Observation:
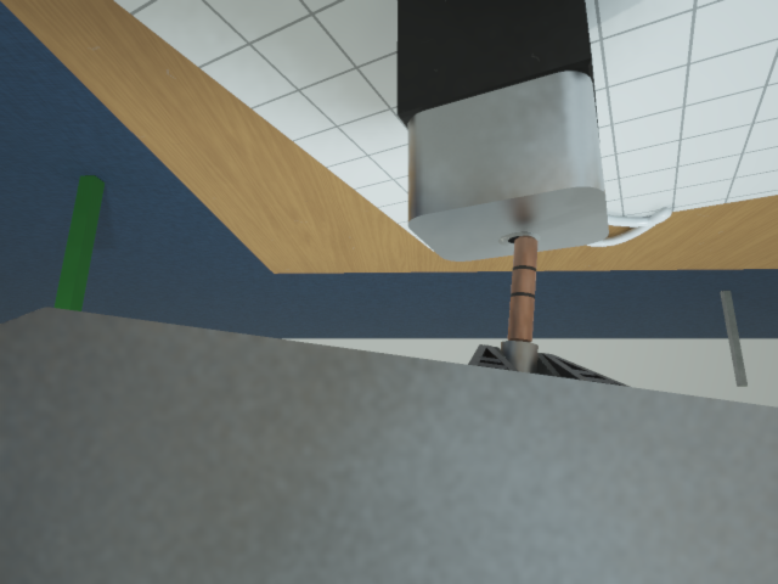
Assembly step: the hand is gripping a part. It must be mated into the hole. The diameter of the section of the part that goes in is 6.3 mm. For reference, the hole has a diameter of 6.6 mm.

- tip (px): (526, 238)
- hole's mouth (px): (519, 239)
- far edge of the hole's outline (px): (519, 243)
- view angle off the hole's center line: 69.3 degrees
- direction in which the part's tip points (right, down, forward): [0.13, -0.96, 0.23]
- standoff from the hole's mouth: 2.0 mm
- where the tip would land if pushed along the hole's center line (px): (526, 231)
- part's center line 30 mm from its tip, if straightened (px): (533, 344)
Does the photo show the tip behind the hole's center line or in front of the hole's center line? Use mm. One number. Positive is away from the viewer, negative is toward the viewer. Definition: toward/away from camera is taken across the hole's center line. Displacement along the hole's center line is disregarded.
-5.9
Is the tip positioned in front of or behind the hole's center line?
in front
